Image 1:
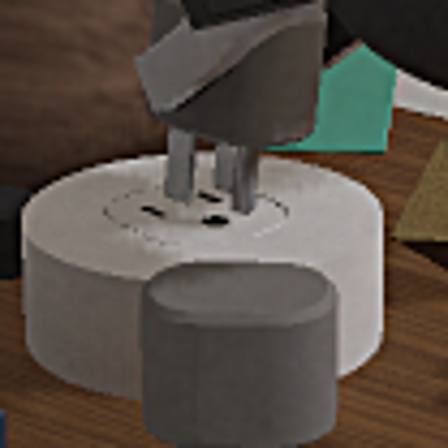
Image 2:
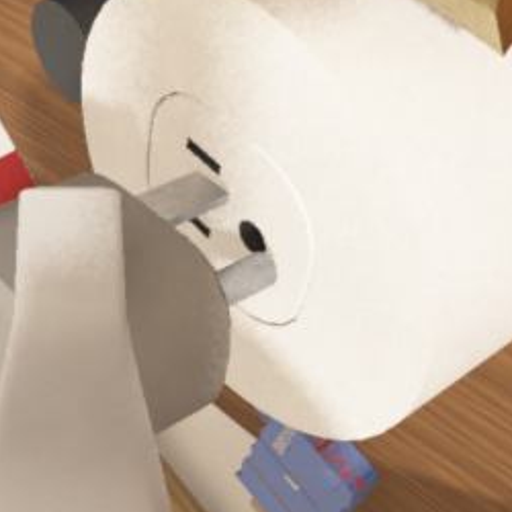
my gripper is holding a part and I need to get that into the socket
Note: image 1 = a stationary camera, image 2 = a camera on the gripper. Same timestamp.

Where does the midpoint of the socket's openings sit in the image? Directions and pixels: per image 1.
[197, 212]
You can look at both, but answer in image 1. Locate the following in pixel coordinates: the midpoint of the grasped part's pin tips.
[220, 203]
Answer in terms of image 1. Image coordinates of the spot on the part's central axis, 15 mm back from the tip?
[228, 126]
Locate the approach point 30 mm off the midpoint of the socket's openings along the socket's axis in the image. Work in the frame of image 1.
[194, 61]
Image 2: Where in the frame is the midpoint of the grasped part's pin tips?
[235, 243]
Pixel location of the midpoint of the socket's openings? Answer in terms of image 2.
[223, 211]
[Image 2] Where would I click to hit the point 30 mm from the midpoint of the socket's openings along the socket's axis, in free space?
[42, 312]
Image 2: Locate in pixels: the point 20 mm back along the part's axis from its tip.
[116, 299]
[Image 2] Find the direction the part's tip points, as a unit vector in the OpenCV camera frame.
[0.80, -0.33, 0.50]
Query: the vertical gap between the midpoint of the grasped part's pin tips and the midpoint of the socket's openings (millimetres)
3
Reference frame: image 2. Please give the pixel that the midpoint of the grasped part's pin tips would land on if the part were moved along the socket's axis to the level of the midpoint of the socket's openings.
[254, 232]
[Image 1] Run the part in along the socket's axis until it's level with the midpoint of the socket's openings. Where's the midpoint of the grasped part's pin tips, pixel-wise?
[220, 219]
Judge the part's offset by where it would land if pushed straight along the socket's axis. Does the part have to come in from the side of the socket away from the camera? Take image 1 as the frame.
No
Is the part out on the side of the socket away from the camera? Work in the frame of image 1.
No
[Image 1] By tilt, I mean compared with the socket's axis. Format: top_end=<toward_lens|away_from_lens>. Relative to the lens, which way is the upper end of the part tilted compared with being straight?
top_end=away_from_lens
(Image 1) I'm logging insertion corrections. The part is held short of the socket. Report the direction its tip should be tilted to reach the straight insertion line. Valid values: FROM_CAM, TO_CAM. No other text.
FROM_CAM
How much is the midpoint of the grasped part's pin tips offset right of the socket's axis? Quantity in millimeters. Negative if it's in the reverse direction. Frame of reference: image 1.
4
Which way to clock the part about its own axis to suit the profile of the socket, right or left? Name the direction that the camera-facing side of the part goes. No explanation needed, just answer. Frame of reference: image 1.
Left
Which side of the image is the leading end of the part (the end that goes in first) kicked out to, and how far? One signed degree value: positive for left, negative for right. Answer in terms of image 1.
6.4°
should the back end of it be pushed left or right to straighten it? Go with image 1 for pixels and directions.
left
